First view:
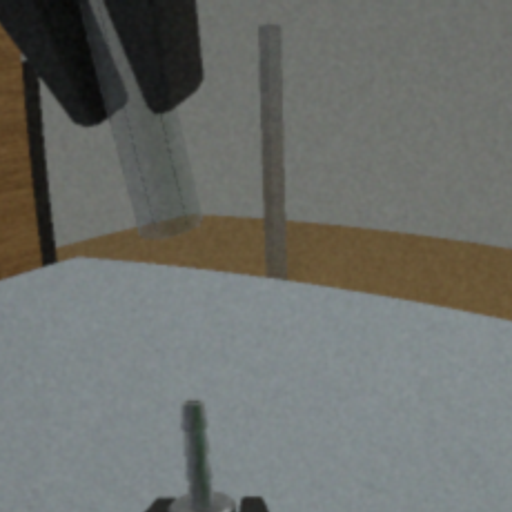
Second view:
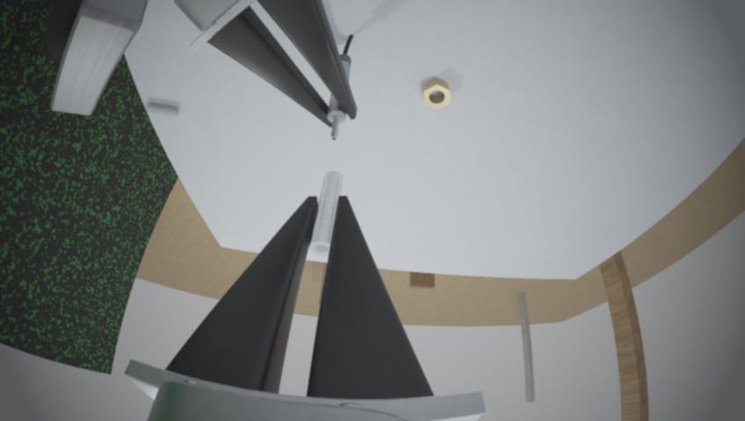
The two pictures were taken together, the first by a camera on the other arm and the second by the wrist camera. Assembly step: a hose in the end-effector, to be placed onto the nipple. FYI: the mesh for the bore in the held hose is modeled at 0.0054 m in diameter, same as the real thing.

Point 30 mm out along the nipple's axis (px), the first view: (180, 229)
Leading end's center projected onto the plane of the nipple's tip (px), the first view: (184, 400)
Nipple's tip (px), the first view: (192, 402)
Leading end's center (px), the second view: (333, 178)
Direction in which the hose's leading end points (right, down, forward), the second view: [0.01, -0.69, 0.72]
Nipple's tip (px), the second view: (334, 138)
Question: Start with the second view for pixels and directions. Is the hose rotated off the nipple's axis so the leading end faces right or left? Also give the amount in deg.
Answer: Right, 4°
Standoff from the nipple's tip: 30.4 mm
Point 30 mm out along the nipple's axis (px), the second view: (330, 177)
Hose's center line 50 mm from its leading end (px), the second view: (321, 248)
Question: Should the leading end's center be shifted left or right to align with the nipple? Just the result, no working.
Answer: Left
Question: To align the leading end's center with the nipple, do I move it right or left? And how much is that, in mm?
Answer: Left, 2.0 mm
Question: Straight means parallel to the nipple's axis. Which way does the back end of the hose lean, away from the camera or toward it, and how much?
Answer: Toward the camera, 17 degrees.
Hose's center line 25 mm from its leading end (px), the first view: (136, 85)
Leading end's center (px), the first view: (171, 227)
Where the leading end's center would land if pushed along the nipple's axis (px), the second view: (337, 138)
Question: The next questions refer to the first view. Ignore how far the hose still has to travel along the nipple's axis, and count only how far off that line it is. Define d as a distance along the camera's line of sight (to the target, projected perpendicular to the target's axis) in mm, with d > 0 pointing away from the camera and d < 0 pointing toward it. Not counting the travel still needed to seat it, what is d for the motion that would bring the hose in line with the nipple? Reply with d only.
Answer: -1.4
